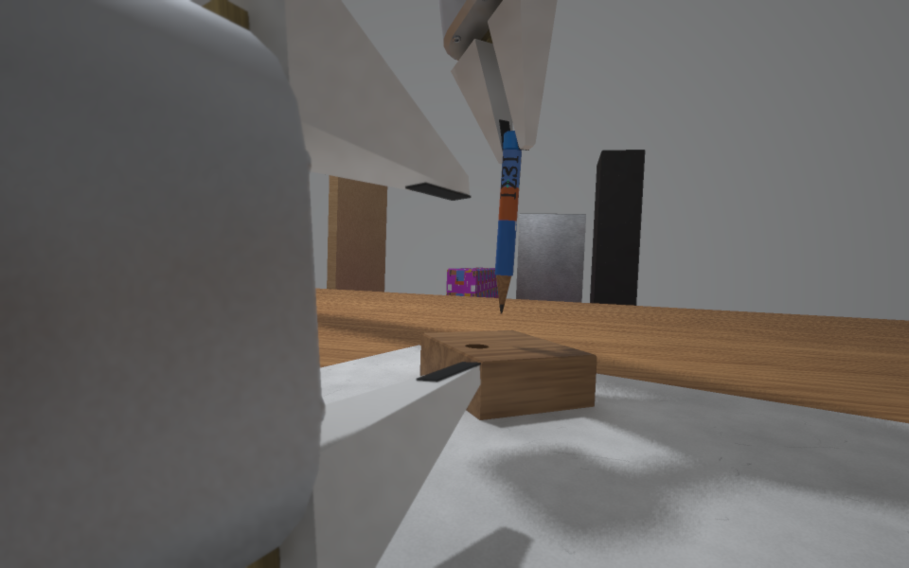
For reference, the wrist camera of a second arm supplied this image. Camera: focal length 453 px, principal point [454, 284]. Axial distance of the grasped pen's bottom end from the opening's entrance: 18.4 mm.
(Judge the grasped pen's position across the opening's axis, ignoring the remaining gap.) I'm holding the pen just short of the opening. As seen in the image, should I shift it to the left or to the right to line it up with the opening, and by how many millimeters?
To the left, 13.2 mm
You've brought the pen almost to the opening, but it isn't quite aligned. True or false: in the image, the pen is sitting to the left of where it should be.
False
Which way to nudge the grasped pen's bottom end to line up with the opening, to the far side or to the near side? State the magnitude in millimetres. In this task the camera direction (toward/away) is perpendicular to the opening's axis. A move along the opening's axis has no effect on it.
Can't tell exactly from this view: somewhere between 11.0 mm to the near side and 2.0 mm to the far side. A closer look or another angle would help.
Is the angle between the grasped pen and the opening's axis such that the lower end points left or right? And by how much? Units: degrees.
Left, 1.4°
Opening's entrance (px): [477, 346]
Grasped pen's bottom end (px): [501, 313]
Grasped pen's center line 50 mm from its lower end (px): [507, 227]
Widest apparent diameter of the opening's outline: 24 px
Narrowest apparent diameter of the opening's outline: 4 px
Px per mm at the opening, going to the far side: 0.3
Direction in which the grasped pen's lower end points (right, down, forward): [-0.06, 0.99, 0.09]
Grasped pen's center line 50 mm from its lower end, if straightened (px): [504, 227]
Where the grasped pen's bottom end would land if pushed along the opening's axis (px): [500, 344]
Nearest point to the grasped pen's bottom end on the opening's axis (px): [478, 314]
